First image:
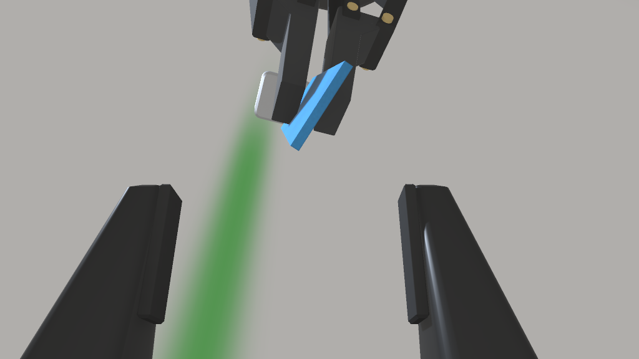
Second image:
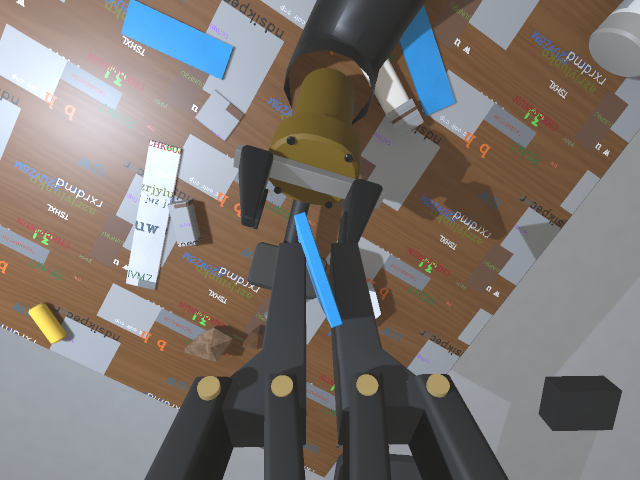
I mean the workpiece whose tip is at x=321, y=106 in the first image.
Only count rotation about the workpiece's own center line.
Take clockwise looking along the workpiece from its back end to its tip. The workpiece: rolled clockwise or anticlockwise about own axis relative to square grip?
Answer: Anticlockwise
